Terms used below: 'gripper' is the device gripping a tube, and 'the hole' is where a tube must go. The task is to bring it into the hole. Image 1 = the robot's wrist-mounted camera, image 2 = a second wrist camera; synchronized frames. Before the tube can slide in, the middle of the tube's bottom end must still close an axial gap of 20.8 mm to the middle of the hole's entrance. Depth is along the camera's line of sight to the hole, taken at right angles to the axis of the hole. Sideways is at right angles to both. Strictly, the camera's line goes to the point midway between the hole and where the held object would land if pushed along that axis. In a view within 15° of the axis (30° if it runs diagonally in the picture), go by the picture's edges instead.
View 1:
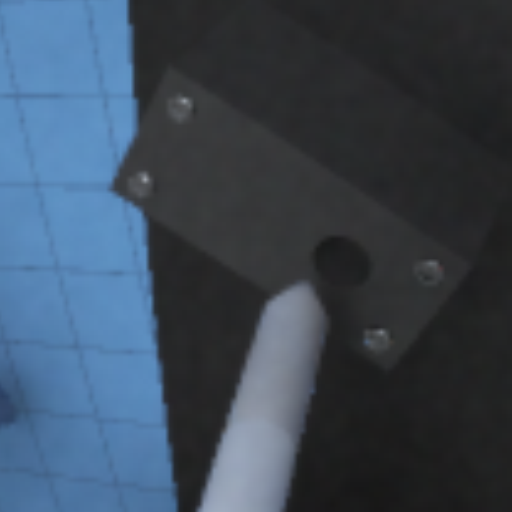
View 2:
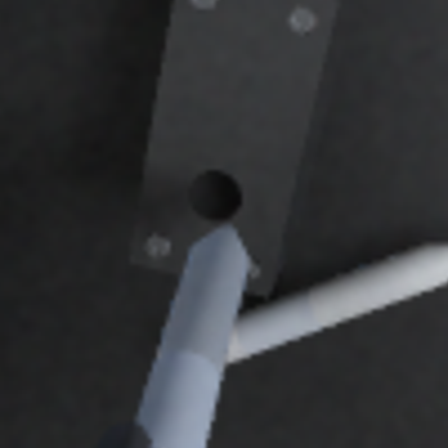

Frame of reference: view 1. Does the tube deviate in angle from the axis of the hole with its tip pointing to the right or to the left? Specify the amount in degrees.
8.8 degrees left
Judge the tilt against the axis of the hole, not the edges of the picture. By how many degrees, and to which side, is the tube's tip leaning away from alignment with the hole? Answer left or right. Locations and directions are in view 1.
8.8 degrees, left
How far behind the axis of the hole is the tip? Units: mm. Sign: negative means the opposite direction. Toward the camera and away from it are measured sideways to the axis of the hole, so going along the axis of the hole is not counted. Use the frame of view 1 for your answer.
-6.9
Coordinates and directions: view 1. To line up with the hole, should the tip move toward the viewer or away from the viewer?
away
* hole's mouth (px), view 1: (342, 262)
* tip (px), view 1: (304, 288)
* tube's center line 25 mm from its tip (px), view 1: (277, 383)
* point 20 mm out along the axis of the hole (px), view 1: (305, 324)
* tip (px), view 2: (227, 231)
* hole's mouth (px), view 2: (215, 196)
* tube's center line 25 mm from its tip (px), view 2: (202, 317)
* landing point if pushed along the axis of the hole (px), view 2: (251, 189)
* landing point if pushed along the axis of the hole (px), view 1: (344, 226)
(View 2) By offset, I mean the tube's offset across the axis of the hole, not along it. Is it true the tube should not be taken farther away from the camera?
No
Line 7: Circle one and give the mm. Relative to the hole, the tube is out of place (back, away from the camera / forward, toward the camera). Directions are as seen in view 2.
Forward, toward the camera, 5.3 mm
